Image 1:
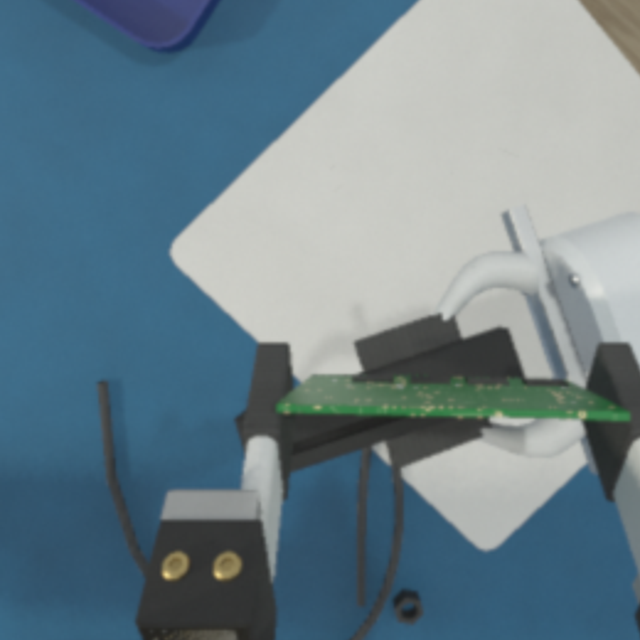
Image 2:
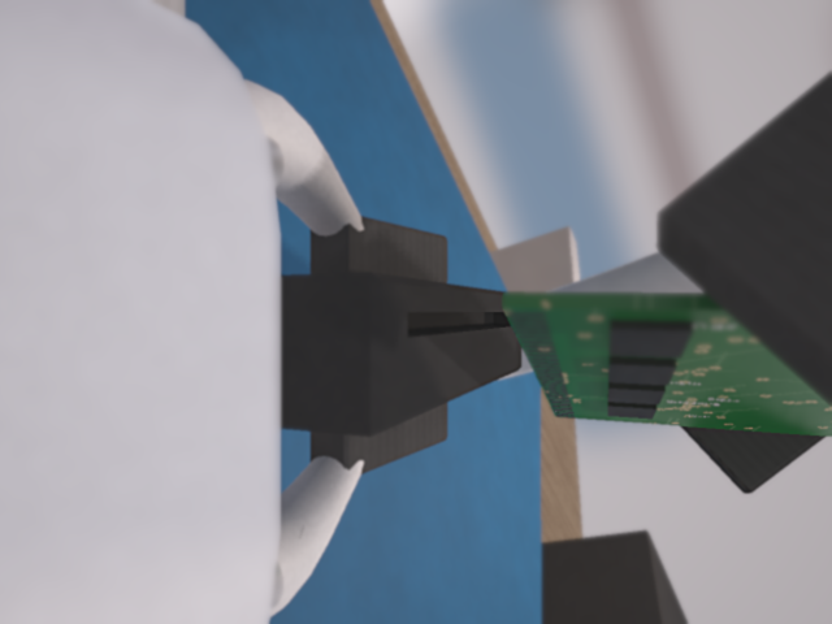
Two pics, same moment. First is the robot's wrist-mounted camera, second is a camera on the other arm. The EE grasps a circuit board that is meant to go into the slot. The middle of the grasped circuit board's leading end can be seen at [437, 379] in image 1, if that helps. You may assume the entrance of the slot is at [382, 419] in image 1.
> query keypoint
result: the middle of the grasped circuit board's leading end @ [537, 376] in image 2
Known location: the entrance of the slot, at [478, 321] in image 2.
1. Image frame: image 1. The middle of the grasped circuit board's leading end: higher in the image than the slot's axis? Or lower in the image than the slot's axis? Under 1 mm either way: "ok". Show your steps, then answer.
Leading end at [437, 379], slot at [382, 419]
Gap along the axis ≈ 14.0 mm
Pushed straight in, it lands at [432, 373]
Its miss has a component of 45.9 px toward the top of the picture
Scale that way ≈ 3.55 px/mm
Offset = 45.9 / 3.55 = 12.9 mm
Answer: higher
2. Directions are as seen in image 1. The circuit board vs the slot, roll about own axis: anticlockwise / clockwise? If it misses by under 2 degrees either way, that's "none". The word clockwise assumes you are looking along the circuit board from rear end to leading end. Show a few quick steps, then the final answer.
Across its leading end, its midline runs from [317, 376] to [560, 381]
Matched to the slot, that would run from [323, 416] to [553, 341]
So it's rolled about 19° clockwise
Answer: clockwise
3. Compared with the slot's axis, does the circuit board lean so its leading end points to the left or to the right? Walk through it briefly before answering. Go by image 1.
Leading end at [437, 379]
50 mm back along its center line: [449, 410]
If it were straight, that would be at [465, 409]
The difference has a component of 16.6 px to the left
At about 5.15 px/mm, that's 16.6 / 5.15 = 3.2 mm
Its rear end leans asin(3.2 / 50) = 4° that way, so its leading end points to the right
Answer: right
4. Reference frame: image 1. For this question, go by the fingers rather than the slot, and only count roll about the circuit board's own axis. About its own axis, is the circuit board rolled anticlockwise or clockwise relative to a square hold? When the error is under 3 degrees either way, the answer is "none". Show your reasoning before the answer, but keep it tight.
Across its leading end, its midline runs from [317, 376] to [560, 381]
Square in the fingers, that would run from [317, 378] to [560, 380]
So it's rolled about 1° clockwise
Answer: none
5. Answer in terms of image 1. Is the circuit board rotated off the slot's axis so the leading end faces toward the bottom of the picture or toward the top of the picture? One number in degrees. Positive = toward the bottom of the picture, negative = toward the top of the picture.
0
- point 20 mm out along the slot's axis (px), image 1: [385, 433]
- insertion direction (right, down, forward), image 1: [0.01, 0.09, 1.00]
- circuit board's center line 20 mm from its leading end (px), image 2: [684, 383]
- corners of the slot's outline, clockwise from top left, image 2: [407, 312], [517, 312], [517, 326], [407, 337]
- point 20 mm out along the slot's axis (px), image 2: [590, 321]
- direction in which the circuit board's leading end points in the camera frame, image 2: [-0.95, -0.02, 0.31]
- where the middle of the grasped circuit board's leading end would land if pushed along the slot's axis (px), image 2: [448, 372]
